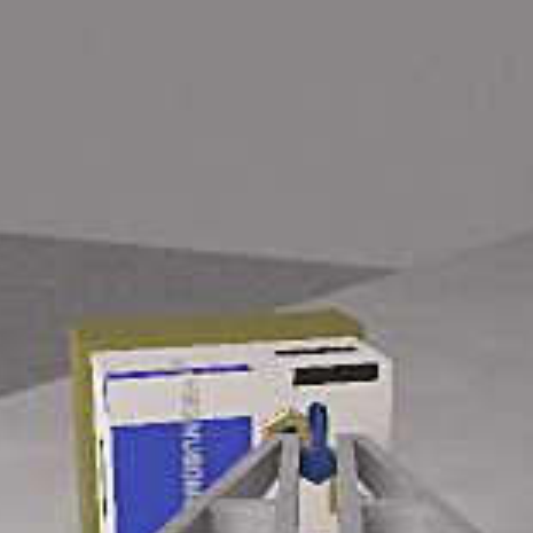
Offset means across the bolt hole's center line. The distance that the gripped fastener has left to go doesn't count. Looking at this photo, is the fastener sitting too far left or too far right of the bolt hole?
It's sitting too far right.

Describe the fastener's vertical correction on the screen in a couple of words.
Move it down

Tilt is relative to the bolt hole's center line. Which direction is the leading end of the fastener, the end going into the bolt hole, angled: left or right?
right

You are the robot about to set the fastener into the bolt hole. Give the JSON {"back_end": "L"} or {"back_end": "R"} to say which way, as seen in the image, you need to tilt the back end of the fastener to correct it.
{"back_end": "R"}
